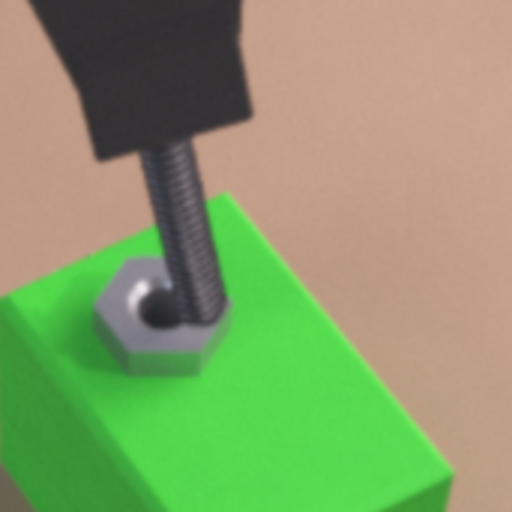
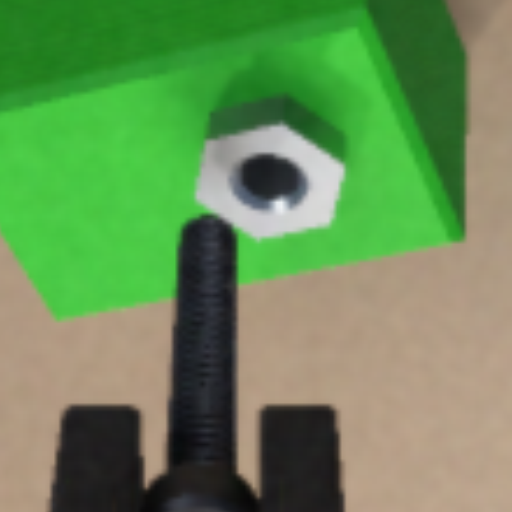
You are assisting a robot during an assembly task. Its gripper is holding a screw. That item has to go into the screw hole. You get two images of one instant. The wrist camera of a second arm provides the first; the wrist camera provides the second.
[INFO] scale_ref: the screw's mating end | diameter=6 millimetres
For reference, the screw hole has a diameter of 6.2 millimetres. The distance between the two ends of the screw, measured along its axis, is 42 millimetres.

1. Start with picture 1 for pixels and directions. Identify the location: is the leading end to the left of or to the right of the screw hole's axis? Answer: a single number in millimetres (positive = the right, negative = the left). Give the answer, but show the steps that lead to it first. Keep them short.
Leading end at (203, 310), screw hole at (163, 303)
Gap along the axis ≈ 4.8 mm
Pushed straight in, it lands at (201, 337)
Its miss has a component of 40.4 px to the right
Scale that way ≈ 8.81 px/mm
Offset = 40.4 / 8.81 = 4.6 mm
Answer: 4.6
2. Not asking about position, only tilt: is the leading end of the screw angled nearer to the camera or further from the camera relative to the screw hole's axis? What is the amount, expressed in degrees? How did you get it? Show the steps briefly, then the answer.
If it were straight, the screw would be seen about 40° from end-on
It's seen about 44° from end-on
Its rear end leans 44 - 40 = 4° further from the camera, so its leading end points nearer to the camera
Answer: 4° nearer
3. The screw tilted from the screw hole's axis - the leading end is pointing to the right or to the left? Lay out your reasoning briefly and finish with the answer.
Leading end at (203, 310)
20 mm back along its center line: (172, 178)
If it were straight, that would be at (213, 185)
The difference has a component of 40.8 px to the left
At about 9.53 px/mm, that's 40.8 / 9.53 = 4.3 mm
Its rear end leans asin(4.3 / 20) = 12° that way, so its leading end points to the right
Answer: right
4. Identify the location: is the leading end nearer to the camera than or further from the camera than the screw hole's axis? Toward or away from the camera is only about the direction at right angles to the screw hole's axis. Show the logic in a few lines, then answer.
Picture 1: leading end at (203, 310), screw hole at (163, 303)
Picture 2: leading end at (207, 237), screw hole at (268, 183)
Let g be the gap along the axis, d the offset away from picture 1's camera, and s the offset to the right in picture 1
s ≈ 4.6 mm
In picture 1 it looks -0.5 mm out along the axis: 0.64 g + 0.77 d - 0.01 s = -0.5
In picture 2 it looks -5.2 mm across the axis (right is positive): 0.99 d - 0.14 s = -5.2
Solving: g = 4.8 mm, d = -4.6 mm
Answer: nearer
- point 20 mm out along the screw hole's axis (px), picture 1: (170, 181)
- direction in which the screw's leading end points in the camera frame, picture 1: [0.23, 0.51, 0.83]
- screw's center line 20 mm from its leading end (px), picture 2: (204, 364)
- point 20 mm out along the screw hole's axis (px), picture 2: (247, 335)
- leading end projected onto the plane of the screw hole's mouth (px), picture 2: (213, 204)
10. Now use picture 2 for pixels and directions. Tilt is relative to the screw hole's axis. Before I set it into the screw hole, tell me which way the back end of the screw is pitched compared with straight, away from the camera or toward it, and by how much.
Toward the camera by 12°
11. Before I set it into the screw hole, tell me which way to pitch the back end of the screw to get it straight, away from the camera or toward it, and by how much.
Away from the camera by 12°
